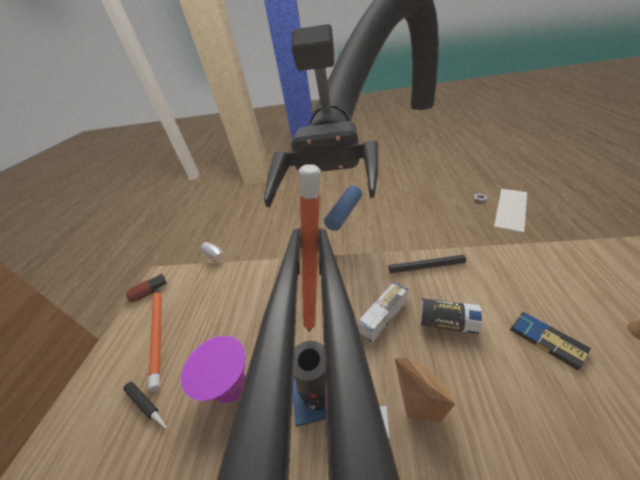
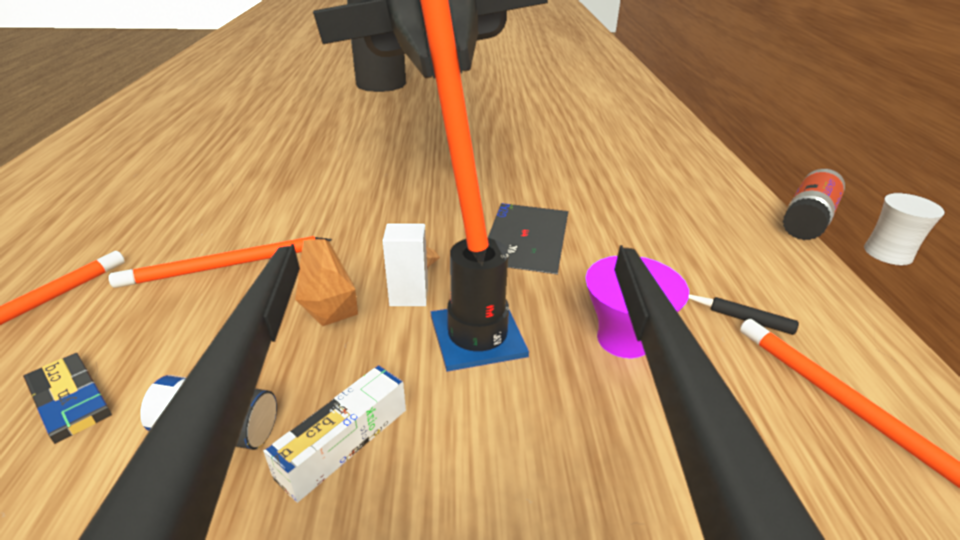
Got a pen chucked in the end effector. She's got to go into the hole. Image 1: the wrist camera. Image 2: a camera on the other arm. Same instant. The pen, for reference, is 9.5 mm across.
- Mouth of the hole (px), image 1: x=308, y=359
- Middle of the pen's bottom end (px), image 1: x=309, y=331
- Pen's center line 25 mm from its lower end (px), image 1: x=309, y=312
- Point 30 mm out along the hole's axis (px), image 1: x=301, y=337
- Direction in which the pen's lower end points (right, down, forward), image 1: [-0.03, 0.76, 0.65]
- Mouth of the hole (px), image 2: x=479, y=252
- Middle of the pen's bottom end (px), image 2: x=481, y=265
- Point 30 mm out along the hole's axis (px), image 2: x=480, y=200
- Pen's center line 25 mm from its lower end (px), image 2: x=473, y=220
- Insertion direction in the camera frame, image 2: [-0.02, 0.81, 0.58]
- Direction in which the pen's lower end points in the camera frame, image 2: [0.15, 0.80, 0.59]
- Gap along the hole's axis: 5.4 mm
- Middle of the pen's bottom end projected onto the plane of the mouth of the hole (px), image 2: x=481, y=274
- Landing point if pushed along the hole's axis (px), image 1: x=310, y=335
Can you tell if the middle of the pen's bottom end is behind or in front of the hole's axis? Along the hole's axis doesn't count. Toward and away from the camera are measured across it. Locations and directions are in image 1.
Behind
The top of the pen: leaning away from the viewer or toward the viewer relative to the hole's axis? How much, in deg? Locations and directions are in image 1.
3 deg toward
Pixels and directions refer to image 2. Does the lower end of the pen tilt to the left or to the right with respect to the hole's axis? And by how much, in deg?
9 deg right
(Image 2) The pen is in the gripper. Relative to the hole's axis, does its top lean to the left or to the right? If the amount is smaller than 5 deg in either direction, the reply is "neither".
Left
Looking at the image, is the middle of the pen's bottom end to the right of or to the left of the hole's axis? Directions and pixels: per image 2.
Right
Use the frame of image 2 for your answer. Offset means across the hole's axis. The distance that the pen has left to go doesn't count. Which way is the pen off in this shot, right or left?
It's off to the right.
